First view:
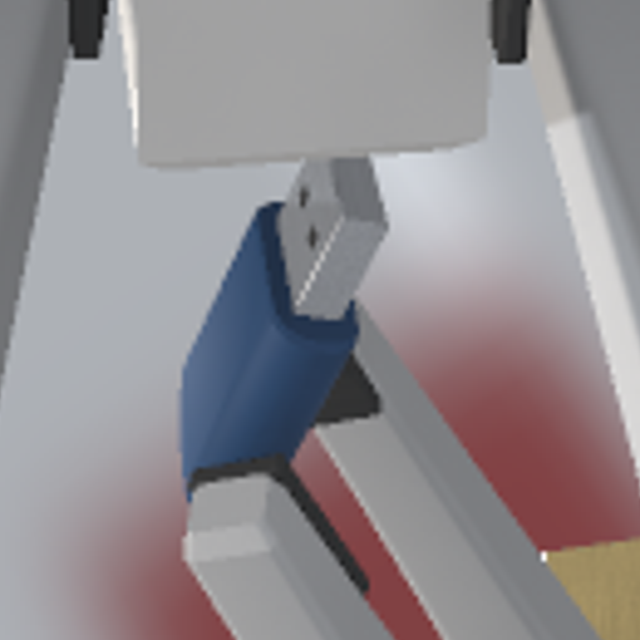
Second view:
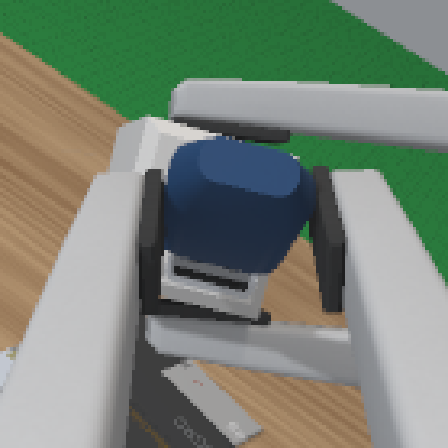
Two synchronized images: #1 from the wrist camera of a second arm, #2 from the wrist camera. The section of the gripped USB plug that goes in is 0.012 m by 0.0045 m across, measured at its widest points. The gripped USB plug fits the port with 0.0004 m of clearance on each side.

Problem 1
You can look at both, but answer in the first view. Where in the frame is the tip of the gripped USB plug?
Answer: (354, 174)
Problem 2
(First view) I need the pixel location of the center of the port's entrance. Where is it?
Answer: (377, 105)
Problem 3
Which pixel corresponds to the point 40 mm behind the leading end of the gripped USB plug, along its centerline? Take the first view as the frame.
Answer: (209, 464)
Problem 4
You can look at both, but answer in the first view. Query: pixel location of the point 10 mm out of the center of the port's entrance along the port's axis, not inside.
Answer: (373, 204)
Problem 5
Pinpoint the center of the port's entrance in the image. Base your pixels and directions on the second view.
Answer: (213, 267)
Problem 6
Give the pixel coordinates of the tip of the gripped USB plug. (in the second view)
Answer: (212, 260)
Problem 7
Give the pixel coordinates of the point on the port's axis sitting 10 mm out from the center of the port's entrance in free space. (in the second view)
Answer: (226, 273)
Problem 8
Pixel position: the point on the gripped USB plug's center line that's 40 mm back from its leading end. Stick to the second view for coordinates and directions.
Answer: (249, 167)
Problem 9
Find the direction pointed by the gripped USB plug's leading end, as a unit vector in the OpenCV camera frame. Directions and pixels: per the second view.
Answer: [-0.08, 0.29, 0.95]
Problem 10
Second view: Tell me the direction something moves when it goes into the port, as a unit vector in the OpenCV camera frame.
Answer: [-0.17, -0.06, 0.98]
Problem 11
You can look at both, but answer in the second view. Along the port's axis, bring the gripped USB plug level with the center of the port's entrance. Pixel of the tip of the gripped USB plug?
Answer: (201, 256)
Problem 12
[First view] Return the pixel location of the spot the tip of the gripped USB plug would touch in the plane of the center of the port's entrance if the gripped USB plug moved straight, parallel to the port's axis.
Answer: (357, 92)
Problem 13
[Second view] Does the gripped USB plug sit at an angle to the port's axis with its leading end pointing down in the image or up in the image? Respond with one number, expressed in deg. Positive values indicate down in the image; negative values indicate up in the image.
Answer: 20
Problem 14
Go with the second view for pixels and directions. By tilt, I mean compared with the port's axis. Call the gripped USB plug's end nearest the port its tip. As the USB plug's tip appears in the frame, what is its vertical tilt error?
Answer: Tip tilted down
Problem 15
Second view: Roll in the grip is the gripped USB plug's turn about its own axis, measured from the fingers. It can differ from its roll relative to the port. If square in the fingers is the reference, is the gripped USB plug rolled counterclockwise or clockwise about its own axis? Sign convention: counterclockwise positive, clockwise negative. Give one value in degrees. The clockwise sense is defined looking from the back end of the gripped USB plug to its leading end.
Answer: -13
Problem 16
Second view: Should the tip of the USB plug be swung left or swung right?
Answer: It should be swung left.
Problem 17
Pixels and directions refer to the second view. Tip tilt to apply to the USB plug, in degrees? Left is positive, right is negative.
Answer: +5°
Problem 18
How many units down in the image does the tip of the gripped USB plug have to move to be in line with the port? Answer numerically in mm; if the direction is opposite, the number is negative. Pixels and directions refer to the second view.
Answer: 1.8
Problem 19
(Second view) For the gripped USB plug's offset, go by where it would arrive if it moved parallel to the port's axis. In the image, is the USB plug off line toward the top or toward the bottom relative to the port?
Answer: Toward the top
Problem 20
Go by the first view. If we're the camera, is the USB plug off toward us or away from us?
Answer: away from us
